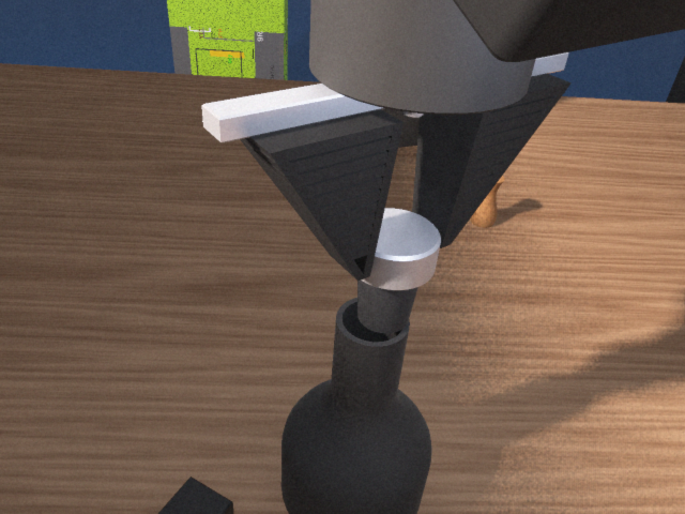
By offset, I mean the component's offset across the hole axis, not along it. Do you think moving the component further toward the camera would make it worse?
No

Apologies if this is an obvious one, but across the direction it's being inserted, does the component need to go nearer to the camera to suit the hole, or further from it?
nearer

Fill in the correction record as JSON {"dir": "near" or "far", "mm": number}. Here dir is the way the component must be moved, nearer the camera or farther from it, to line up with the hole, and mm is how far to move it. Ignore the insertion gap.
{"dir": "near", "mm": 2}

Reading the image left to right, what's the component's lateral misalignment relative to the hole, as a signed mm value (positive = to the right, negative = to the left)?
+3 mm
